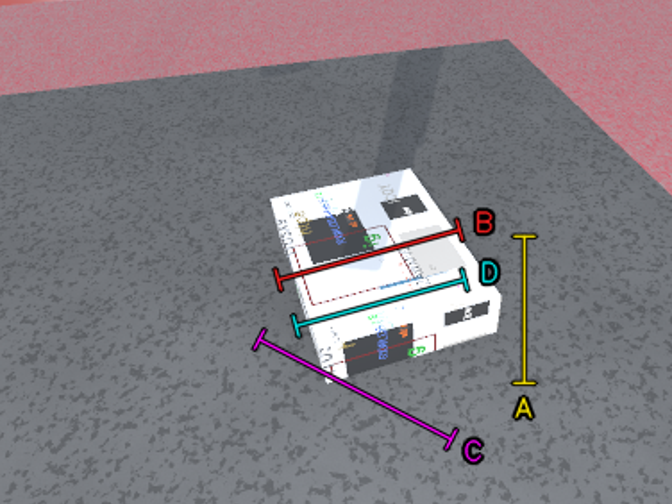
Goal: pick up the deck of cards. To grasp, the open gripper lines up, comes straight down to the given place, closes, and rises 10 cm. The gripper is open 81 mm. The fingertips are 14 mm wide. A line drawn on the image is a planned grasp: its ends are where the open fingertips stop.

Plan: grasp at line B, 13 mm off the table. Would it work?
Yes
